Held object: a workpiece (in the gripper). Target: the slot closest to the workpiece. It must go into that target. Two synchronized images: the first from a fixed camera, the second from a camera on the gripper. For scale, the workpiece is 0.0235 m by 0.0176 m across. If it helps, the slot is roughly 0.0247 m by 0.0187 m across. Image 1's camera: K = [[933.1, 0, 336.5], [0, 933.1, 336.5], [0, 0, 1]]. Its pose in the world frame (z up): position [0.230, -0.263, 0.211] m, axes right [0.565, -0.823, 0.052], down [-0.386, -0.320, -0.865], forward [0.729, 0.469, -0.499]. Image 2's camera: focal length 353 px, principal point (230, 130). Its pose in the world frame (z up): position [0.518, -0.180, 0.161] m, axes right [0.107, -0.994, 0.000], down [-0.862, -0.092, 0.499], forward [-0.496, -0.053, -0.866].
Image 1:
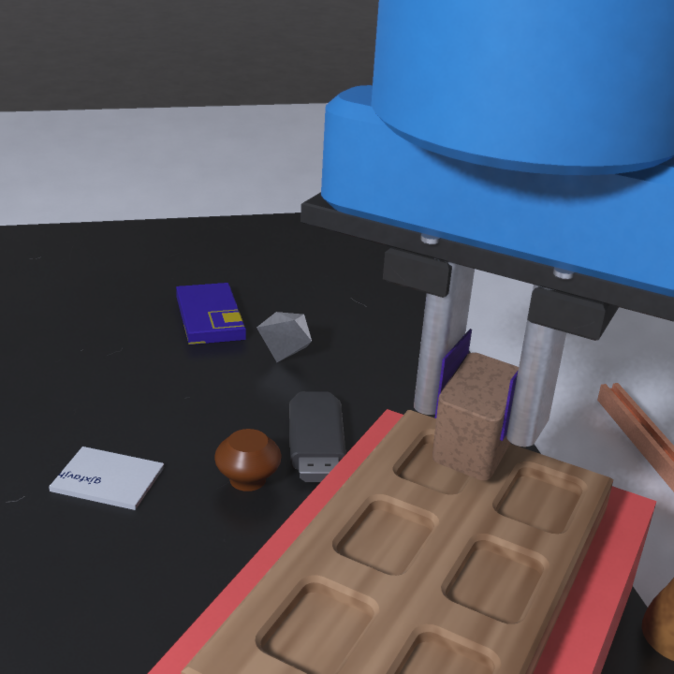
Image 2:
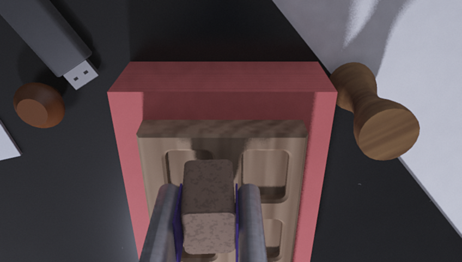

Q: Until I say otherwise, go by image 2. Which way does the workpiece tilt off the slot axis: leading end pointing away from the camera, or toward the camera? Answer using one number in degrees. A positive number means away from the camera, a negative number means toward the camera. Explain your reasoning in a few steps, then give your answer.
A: Leading end at (209, 181)
20 mm back along its center line: (209, 225)
If it were straight, that would be at (206, 218)
The difference has a component of 7.1 px away from the camera
At about 2.21 px/mm, that's 7.1 / 2.21 = 3.2 mm
Its tail end leans asin(3.2 / 20) = 9° that way, so its leading end points toward the camera
Answer: -9
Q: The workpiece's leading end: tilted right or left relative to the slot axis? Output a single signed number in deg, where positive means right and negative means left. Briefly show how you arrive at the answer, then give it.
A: Leading end at (209, 181)
20 mm back along its center line: (209, 225)
If it were straight, that would be at (206, 218)
The difference has a component of 4.1 px right
At about 2.99 px/mm, that's 4.1 / 2.99 = 1.4 mm
Its tail end leans asin(1.4 / 20) = 4° that way, so its leading end points left
Answer: -4
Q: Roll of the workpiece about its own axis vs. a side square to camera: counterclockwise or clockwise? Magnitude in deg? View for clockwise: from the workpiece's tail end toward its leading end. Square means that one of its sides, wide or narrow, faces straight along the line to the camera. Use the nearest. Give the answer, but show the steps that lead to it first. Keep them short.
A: Across its leading end, its midline runs from (187, 181) to (231, 180)
Square to the camera, that would run from (187, 181) to (231, 181)
So it's rolled about 2° counterclockwise
Answer: Counterclockwise, 2°
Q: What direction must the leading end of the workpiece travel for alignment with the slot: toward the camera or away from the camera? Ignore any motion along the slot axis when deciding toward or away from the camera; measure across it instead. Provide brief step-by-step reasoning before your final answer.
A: Image 2: leading end at (209, 181), slot at (189, 177)
Image 1: leading end at (474, 445), slot at (440, 460)
Let g be the gap along the axis, d the offset away from image 2's camera, and s the offset to the right in image 2
s ≈ 7.6 mm
In image 2 it looks 0.2 mm out along the axis: 0.62 g + 0.79 d - 0.03 s = 0.2
In image 1 it looks 5.5 mm out along the axis: 0.8 g - 0.54 d - 0.27 s = 5.5
Solving: g = 6.4 mm, d = -4.5 mm
Answer: Away
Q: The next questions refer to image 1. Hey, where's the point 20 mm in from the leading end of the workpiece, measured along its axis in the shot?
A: (482, 393)
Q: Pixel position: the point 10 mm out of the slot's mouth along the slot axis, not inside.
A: (444, 431)
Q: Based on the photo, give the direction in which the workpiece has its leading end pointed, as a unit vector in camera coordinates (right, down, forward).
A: [-0.01, 0.77, 0.64]
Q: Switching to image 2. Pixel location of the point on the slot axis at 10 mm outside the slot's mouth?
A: (187, 194)
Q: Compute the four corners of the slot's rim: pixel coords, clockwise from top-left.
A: (163, 151), (212, 151), (214, 201), (169, 201)
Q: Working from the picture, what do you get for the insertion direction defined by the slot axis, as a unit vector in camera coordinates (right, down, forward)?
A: [0.00, -0.50, 0.87]
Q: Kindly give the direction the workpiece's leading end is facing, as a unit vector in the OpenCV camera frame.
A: [-0.05, -0.64, 0.77]
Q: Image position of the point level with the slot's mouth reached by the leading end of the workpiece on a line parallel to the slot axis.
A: (210, 171)
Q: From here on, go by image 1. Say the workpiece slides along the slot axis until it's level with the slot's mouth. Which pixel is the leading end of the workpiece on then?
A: (471, 463)
